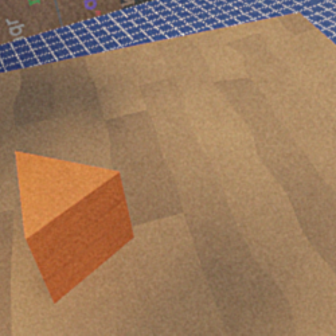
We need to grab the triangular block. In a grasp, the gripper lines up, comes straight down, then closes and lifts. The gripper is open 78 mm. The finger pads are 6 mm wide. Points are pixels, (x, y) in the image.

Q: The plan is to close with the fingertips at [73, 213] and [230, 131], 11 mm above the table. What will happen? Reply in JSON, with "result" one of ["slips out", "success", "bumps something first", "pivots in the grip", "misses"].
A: {"result": "bumps something first"}
